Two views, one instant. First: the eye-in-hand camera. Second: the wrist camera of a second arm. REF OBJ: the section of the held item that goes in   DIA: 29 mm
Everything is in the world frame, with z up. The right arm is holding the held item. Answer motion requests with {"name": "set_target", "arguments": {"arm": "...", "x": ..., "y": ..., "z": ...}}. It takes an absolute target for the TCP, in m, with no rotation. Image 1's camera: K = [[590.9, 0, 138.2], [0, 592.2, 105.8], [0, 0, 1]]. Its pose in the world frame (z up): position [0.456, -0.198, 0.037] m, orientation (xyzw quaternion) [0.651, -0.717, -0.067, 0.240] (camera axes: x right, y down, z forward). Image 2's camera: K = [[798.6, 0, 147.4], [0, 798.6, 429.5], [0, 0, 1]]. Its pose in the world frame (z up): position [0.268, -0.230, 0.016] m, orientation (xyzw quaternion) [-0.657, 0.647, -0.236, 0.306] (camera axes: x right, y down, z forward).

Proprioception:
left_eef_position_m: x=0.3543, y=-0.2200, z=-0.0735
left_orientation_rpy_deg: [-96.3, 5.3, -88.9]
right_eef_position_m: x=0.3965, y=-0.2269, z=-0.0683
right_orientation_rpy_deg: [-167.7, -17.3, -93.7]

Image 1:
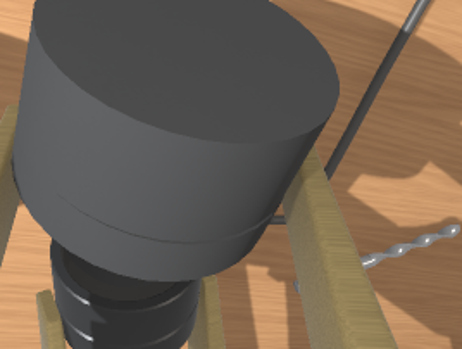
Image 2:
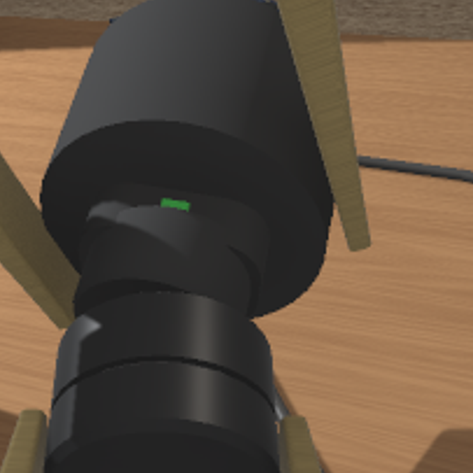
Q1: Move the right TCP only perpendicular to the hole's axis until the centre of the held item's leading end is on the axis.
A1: {"name": "set_target", "arguments": {"arm": "right", "x": 0.3968, "y": -0.2287, "z": -0.0696}}
